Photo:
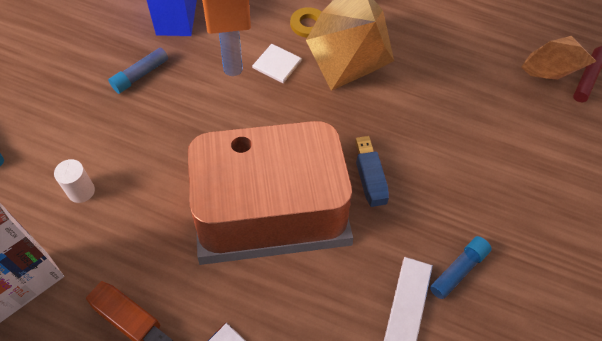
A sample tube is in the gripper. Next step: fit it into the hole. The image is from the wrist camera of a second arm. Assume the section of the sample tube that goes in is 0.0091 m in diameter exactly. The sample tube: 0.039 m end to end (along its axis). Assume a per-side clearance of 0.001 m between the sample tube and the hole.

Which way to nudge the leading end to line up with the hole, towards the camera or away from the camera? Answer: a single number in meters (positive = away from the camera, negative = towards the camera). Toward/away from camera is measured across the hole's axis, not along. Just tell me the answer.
-0.0075

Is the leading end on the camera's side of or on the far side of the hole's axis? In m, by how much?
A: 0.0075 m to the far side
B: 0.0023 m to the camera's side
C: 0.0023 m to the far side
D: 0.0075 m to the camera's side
A

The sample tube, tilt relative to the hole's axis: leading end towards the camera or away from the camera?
towards
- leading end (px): (233, 70)
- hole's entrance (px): (241, 144)
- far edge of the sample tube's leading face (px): (232, 65)
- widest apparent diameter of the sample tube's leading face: 17 px
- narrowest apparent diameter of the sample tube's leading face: 11 px
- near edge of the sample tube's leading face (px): (233, 76)
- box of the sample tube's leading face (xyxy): [224, 65, 241, 76]
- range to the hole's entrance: 30.2 cm
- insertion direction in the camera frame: [-0.01, 0.60, 0.80]
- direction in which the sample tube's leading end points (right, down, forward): [0.00, 0.68, 0.74]
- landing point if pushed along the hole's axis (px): (240, 133)
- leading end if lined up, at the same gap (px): (234, 82)
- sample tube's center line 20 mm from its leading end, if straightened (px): (229, 37)
